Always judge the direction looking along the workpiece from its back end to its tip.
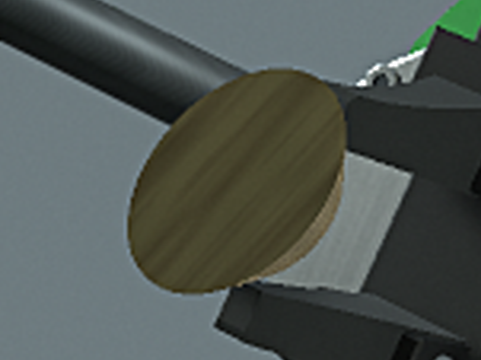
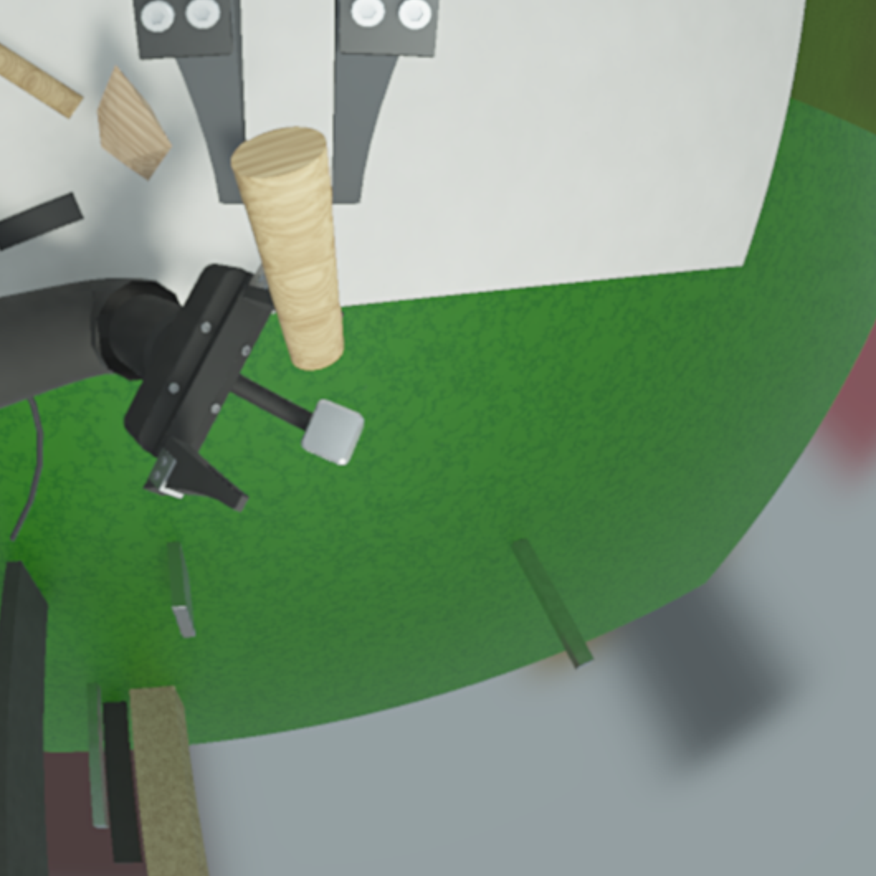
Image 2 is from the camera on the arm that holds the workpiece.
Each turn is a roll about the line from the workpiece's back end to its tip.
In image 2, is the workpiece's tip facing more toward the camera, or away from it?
away
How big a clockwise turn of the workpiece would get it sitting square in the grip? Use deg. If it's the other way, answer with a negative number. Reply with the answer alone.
18
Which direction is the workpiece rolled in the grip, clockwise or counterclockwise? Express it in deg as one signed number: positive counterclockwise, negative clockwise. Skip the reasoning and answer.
18
